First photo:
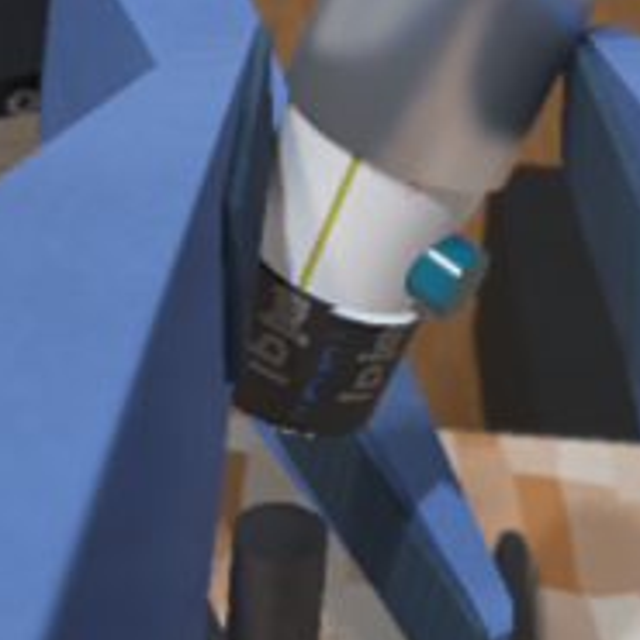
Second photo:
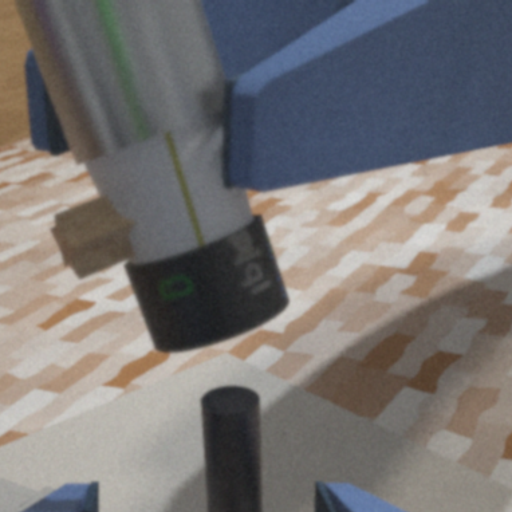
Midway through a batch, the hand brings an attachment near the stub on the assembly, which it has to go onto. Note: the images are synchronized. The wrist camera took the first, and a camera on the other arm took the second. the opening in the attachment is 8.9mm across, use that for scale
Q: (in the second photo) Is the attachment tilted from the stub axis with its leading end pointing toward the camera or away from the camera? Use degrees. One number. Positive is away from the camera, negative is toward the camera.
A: -11
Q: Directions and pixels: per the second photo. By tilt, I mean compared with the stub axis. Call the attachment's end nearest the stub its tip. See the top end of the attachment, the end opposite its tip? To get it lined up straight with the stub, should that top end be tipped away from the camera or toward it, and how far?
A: Toward the camera, 11 degrees.
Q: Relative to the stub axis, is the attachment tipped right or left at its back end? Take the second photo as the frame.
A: Left
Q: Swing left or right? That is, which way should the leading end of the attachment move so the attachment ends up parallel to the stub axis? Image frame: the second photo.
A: Left
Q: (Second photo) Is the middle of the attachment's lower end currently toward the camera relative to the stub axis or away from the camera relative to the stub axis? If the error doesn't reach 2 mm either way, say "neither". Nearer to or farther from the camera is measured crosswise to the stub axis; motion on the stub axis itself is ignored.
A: Toward
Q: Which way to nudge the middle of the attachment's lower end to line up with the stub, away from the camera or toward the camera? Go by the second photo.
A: Away
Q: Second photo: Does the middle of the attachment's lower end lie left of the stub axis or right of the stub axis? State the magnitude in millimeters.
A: 0.6 mm left
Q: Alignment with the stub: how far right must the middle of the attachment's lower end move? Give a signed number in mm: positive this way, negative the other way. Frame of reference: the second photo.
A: 0.6
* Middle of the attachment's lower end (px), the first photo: [276, 367]
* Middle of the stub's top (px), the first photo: [280, 530]
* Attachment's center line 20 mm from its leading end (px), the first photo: [373, 169]
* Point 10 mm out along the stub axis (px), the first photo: [288, 424]
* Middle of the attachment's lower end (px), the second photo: [222, 325]
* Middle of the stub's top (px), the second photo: [230, 399]
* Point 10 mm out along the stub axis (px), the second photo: [227, 333]
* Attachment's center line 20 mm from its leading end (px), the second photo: [168, 173]
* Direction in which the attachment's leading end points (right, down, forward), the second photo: [0.34, 0.90, 0.26]
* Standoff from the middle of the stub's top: 13.0 mm
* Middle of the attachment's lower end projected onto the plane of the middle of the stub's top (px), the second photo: [226, 413]
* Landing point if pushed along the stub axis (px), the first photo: [266, 503]
